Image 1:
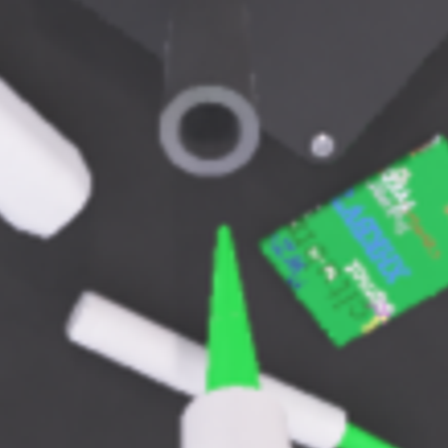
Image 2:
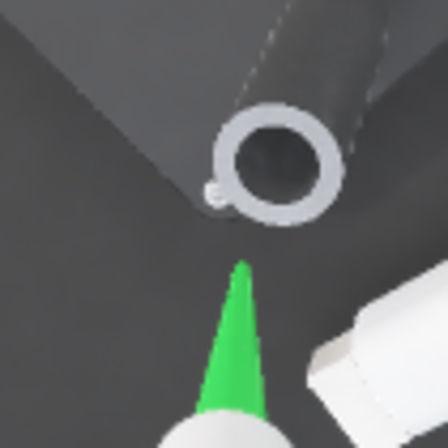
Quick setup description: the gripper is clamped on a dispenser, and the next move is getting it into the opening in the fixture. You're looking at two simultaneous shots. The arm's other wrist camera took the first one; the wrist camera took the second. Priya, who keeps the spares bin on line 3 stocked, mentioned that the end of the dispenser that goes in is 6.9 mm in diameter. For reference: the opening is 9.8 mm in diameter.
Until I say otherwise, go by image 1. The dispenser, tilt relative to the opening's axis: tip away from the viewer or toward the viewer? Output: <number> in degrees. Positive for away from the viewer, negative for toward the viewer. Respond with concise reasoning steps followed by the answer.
Tip at (223, 230)
30 mm back along its center line: (233, 403)
If it were straight, that would be at (229, 372)
The difference has a component of 33.5 px away from the viewer
At about 7.25 px/mm, that's 33.5 / 7.25 = 4.6 mm
Its back end leans asin(4.6 / 30) = 9° that way, so its tip points toward the viewer
So: -9
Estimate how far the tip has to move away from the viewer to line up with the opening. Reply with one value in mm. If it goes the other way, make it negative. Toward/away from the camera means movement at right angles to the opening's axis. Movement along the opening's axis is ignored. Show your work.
Image 1: tip at (223, 230), opening at (209, 131)
Image 2: tip at (242, 268), opening at (277, 165)
Let g be the gap along the axis, d the offset away from image 1's camera, and s the offset to the right in image 1
s ≈ 1.7 mm
In image 1 it looks 12.8 mm out along the axis: 0.43 g + 0.9 d - 0.01 s = 12.8
In image 2 it looks 10.5 mm out along the axis: 0.44 g - 0.22 d - 0.87 s = 10.5
Solving: g = 27.7 mm, d = 1.0 mm
So: -1.0
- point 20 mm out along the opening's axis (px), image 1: (210, 195)
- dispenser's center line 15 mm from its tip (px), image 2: (236, 351)
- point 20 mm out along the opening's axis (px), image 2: (243, 246)
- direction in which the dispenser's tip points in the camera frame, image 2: [0.08, -0.29, 0.95]
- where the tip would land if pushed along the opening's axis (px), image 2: (288, 154)
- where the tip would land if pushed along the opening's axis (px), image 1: (220, 138)
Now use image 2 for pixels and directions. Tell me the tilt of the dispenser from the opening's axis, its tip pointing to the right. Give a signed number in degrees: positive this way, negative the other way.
-8
